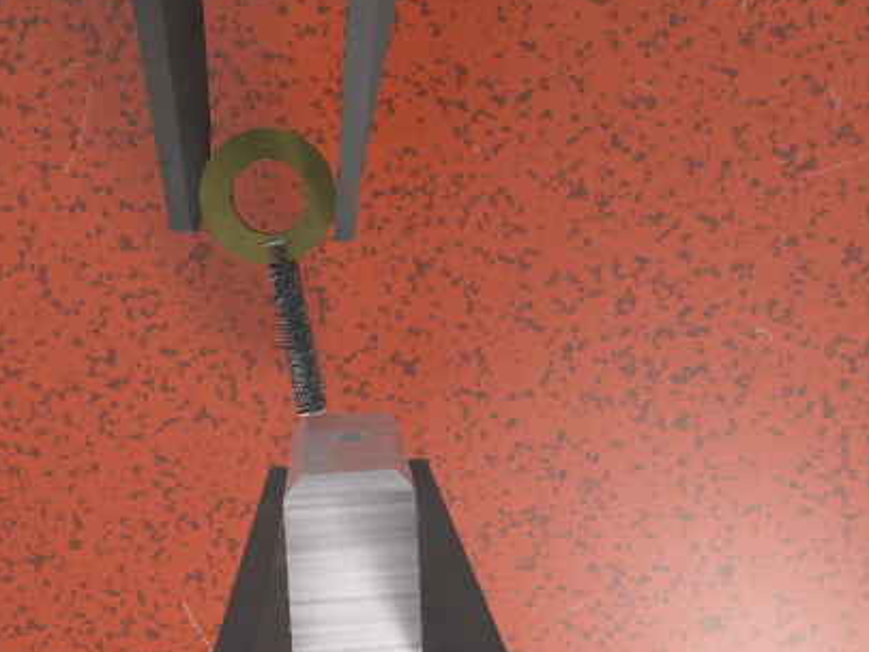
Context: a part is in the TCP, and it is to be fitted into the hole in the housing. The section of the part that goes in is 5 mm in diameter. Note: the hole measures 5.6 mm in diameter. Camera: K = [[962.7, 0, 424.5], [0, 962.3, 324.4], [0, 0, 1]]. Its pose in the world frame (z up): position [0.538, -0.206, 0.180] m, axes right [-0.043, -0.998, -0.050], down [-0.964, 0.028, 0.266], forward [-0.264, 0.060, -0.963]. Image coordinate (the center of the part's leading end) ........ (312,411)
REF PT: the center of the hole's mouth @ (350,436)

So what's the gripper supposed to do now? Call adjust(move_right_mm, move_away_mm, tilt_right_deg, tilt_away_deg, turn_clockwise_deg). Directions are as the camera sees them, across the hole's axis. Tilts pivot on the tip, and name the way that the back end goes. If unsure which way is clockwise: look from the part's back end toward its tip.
adjust(5.4, -6.9, 8, 1, 0)

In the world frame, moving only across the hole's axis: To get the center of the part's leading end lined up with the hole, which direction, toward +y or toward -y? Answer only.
-y

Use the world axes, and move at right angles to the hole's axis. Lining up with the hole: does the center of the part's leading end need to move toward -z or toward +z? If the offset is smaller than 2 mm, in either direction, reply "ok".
+z

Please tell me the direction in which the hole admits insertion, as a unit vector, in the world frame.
[-0.99, 0.00, 0.12]

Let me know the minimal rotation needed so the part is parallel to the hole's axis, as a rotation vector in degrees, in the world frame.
[-1, 2, -8]

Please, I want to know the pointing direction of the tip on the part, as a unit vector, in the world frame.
[-0.99, -0.14, 0.09]

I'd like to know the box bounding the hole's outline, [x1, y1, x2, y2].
[331, 431, 369, 441]

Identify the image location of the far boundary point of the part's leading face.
(313,408)

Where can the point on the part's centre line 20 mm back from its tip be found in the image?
(286,283)

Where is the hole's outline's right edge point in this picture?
(369,435)

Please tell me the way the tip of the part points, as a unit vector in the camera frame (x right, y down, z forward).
[0.18, 0.97, 0.17]

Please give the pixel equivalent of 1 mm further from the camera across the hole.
1.8

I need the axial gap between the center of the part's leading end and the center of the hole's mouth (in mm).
2

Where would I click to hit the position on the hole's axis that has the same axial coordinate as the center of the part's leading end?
(349,420)

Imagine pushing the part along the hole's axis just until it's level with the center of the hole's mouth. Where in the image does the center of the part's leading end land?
(313,427)
